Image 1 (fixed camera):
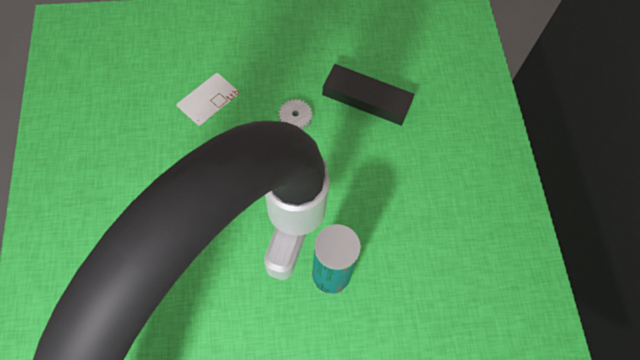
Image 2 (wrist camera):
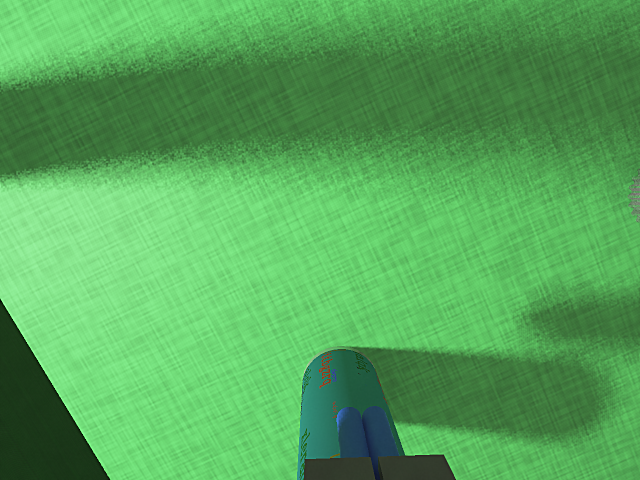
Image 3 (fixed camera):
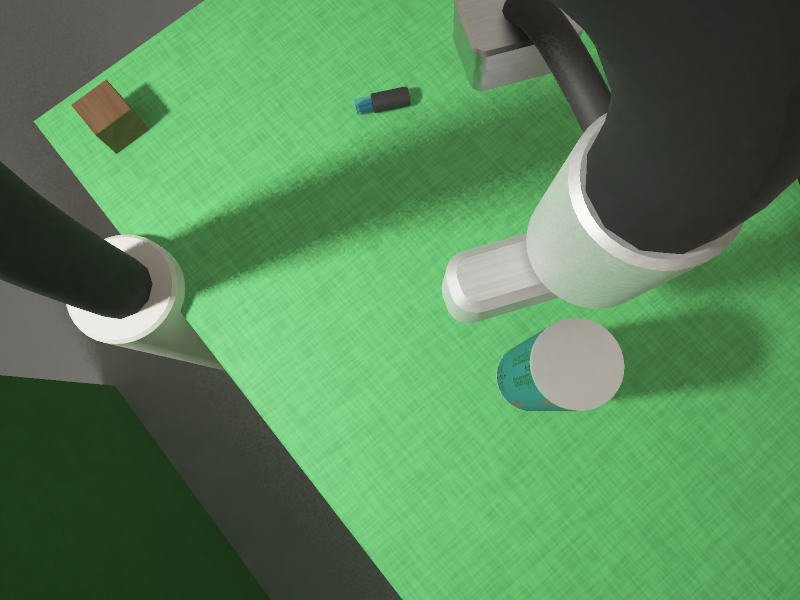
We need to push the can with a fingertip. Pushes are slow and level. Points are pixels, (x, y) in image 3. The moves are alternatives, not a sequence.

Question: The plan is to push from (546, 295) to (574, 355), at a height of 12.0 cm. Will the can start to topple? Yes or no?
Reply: Yes

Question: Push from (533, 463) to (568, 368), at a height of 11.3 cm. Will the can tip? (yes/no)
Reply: yes
